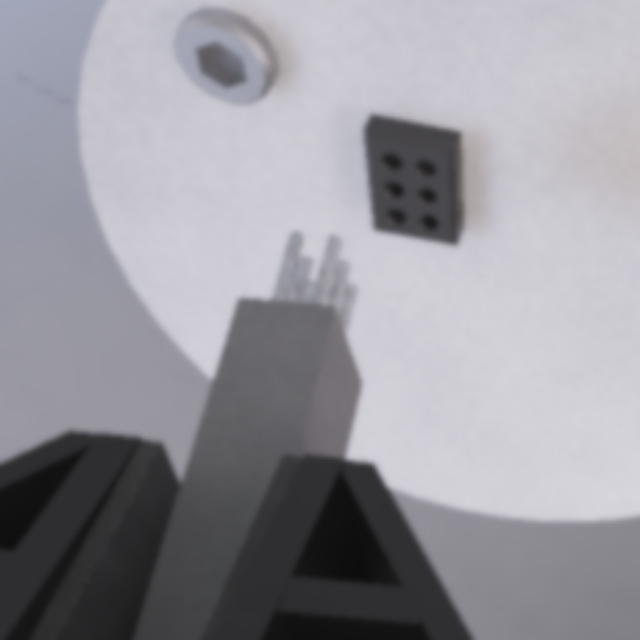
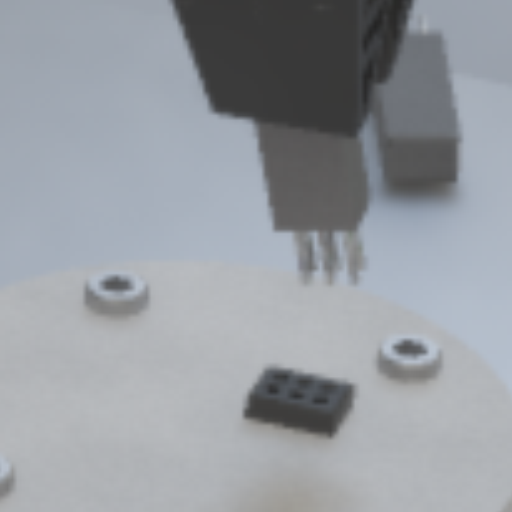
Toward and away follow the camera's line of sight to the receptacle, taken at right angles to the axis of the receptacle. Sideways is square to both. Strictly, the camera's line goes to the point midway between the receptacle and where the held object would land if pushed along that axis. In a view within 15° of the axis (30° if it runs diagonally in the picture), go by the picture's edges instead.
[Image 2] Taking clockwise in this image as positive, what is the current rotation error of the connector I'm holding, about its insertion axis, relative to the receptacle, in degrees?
-4.3°

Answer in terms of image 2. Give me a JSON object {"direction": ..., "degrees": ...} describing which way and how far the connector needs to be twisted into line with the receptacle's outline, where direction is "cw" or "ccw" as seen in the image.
{"direction": "cw", "degrees": 4.3}

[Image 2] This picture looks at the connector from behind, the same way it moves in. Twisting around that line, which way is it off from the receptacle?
Counterclockwise.

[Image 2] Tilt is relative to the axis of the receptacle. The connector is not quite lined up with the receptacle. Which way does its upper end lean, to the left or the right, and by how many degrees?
To the left, 12.1°

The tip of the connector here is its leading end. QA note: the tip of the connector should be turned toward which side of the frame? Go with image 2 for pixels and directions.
Left

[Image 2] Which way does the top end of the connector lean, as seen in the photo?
Left

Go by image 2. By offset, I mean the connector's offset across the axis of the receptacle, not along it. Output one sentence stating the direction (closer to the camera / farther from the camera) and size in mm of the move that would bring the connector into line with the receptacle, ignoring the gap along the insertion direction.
Move it 2 mm closer to the camera.

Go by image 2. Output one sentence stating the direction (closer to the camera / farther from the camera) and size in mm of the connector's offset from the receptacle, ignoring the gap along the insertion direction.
The connector is 2 mm farther from the camera.

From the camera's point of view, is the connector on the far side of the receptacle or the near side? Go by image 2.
The far side

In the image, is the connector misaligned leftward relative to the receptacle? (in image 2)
No
